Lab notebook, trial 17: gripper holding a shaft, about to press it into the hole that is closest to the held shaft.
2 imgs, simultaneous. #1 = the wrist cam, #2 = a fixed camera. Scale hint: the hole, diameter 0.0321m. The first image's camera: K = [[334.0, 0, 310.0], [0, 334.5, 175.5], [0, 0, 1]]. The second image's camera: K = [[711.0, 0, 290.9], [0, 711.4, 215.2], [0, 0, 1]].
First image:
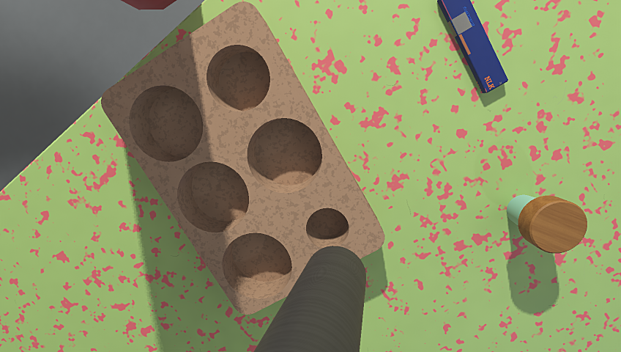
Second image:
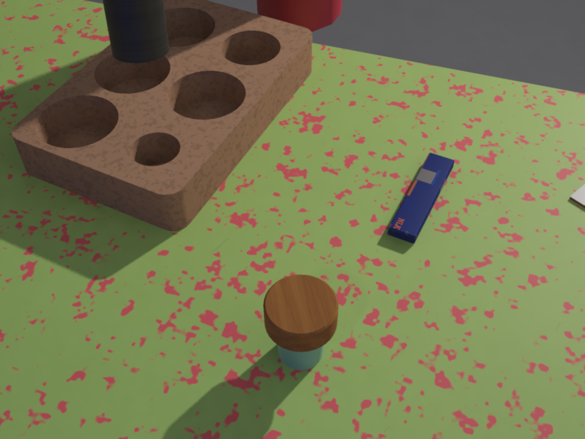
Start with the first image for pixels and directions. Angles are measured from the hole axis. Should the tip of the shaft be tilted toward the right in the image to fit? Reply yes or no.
no
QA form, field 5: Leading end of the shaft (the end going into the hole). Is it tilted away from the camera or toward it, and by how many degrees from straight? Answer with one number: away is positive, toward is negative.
5.6°
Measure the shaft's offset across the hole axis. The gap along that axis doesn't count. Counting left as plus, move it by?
4.3 mm
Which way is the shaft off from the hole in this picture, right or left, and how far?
Right, 4.3 mm
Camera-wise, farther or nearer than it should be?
Nearer
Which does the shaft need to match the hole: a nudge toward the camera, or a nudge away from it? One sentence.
It needs a nudge away from the camera.
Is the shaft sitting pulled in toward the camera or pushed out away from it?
Pulled in toward the camera, 1.6 mm.
